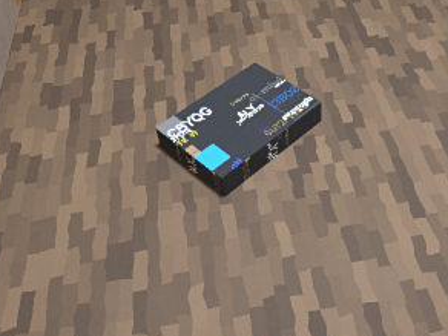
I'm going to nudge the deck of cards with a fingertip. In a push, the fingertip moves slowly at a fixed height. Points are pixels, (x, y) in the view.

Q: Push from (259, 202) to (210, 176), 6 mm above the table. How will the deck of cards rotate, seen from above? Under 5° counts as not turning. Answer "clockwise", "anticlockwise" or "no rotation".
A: clockwise
